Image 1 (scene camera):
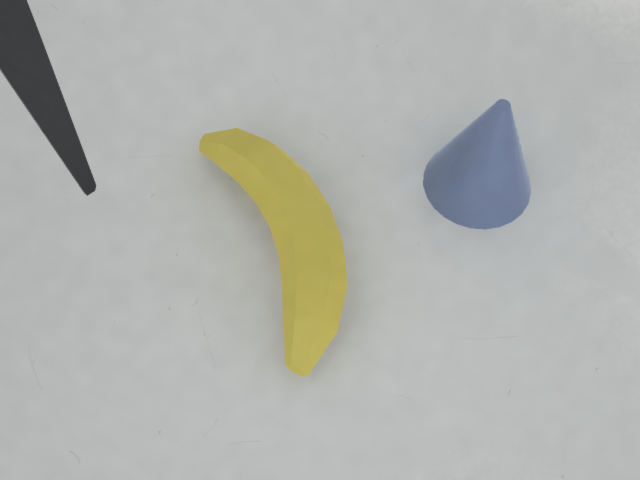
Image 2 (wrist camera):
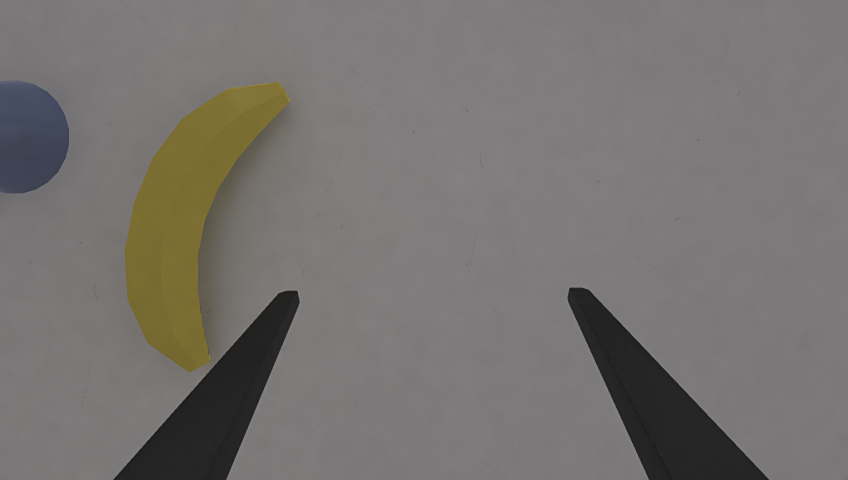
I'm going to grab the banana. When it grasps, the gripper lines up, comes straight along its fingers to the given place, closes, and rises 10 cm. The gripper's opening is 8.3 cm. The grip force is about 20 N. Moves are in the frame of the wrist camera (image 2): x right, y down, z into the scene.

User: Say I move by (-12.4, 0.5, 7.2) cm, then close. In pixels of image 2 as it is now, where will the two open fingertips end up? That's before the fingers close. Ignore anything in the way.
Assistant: (92, 286) and (259, 284)

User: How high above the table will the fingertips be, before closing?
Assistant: 0.8 cm

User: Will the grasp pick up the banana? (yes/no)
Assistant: yes
